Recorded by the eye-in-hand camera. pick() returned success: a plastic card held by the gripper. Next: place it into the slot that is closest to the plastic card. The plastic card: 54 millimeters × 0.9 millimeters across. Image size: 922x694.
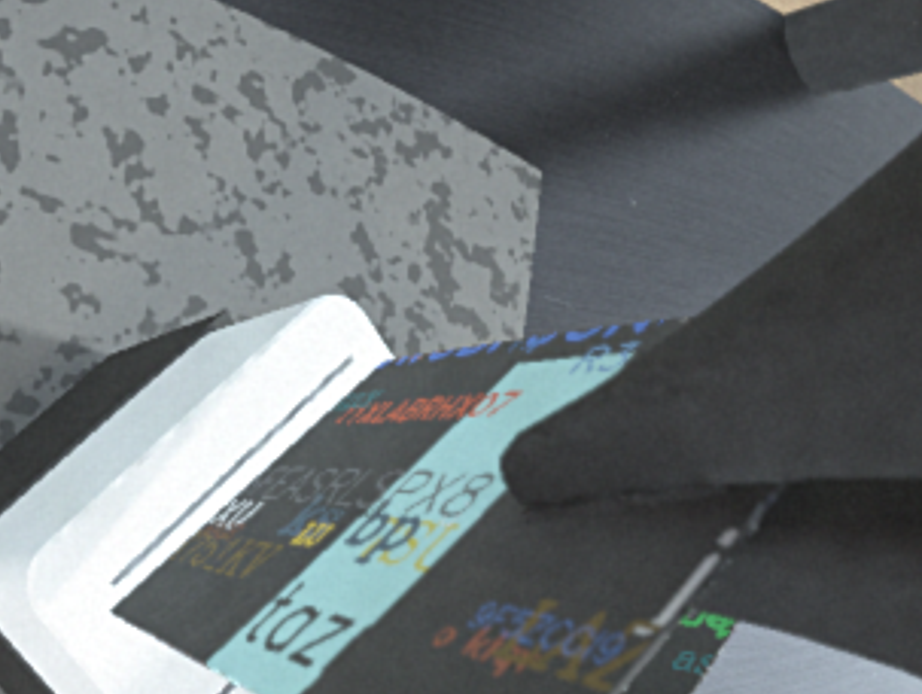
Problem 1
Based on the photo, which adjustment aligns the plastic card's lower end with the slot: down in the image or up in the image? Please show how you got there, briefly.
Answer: Tip at x=253, y=481, slot at x=242, y=462
Gap along the axis ≈ 9.8 mm
Pushed straight in, it lands at x=220, y=483
Its miss has a component of 19.5 px down in the image
Scale that way ≈ 6.81 px/mm
Offset = 19.5 / 6.81 = 2.9 mm
Final answer: up

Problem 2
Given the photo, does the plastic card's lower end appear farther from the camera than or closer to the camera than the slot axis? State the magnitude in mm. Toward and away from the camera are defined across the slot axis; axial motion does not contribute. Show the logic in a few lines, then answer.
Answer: Tip at x=253, y=481, slot at x=242, y=462
Gap along the axis ≈ 9.8 mm
Pushed straight in, it lands at x=220, y=483
Its miss has a component of 23.5 px closer to the camera
Scale that way ≈ 5.96 px/mm
Offset = 23.5 / 5.96 = 3.9 mm
Final answer: closer, 3.9 mm

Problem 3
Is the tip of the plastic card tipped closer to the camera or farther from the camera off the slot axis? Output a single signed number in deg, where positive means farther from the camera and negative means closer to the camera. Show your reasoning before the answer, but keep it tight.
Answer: Tip at x=253, y=481
50 mm back along its center line: x=458, y=493
If it were straight, that would be at x=508, y=472
The difference has a component of 48.2 px closer to the camera
At about 7.59 px/mm, that's 48.2 / 7.59 = 6.4 mm
Its rear end leans asin(6.4 / 50) = 7° that way, so its tip points farther from the camera
Final answer: 7

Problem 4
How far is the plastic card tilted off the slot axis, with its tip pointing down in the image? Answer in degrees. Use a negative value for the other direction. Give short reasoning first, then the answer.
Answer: Tip at x=253, y=481
50 mm back along its center line: x=458, y=493
If it were straight, that would be at x=508, y=472
The difference has a component of 18.4 px down in the image
At about 10.62 px/mm, that's 18.4 / 10.62 = 1.7 mm
Its rear end leans asin(1.7 / 50) = 2° that way, so its tip points up in the image
Final answer: -2

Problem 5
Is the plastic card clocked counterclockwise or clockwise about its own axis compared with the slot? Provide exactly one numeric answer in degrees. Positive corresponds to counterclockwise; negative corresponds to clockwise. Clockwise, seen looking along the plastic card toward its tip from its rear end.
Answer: 1

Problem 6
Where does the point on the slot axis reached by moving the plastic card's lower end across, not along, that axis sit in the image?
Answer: x=276, y=459
